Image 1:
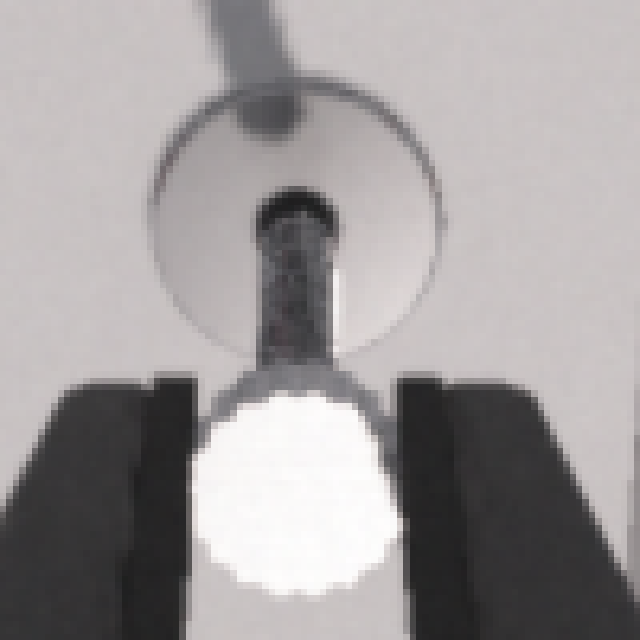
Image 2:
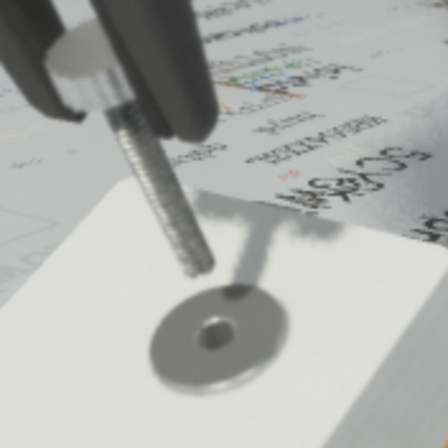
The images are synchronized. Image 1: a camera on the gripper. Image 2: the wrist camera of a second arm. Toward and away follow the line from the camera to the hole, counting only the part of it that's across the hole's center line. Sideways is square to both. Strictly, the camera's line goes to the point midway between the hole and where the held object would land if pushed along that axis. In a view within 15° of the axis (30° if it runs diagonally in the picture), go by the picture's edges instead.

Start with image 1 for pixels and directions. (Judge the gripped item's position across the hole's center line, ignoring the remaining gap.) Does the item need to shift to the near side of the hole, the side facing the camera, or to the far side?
far

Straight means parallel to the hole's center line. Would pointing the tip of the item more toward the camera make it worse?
Yes
